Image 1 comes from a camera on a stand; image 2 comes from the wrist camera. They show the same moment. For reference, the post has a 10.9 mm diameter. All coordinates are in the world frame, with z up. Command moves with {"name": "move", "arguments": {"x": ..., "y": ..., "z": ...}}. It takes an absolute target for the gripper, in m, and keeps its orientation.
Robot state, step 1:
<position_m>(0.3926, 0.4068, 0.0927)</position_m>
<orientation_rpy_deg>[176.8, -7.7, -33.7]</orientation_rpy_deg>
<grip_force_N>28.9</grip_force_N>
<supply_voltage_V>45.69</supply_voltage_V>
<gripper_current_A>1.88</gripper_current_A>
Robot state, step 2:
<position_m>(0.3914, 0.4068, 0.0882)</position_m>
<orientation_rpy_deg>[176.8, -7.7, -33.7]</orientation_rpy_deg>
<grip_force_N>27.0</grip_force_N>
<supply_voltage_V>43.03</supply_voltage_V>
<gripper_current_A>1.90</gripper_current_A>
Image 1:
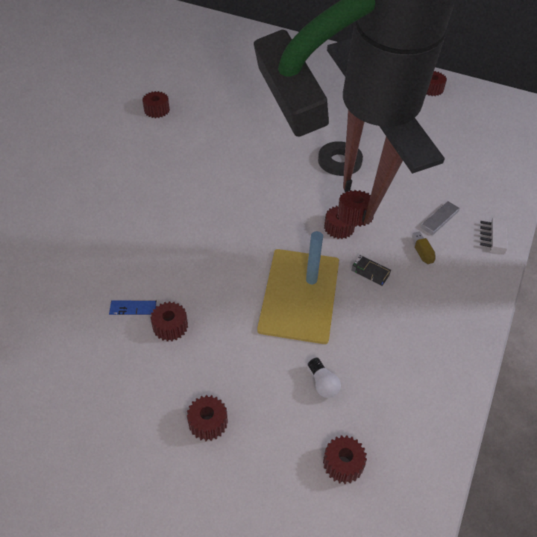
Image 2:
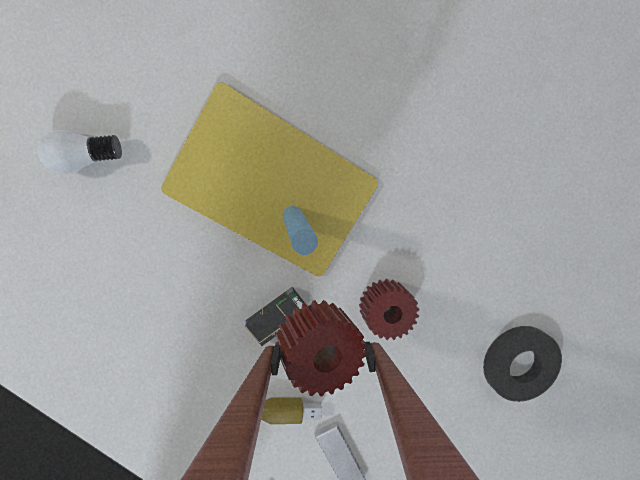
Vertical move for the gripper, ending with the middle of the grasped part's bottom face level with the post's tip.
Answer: {"name": "move", "arguments": {"x": 0.3914, "y": 0.4068, "z": 0.0793}}

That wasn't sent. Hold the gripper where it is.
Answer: {"name": "move", "arguments": {"x": 0.3914, "y": 0.4068, "z": 0.0882}}

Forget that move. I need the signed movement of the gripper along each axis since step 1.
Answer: (-0.0012, 0.0000, -0.0045)

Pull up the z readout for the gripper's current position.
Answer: 0.0882

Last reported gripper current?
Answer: 1.90 A
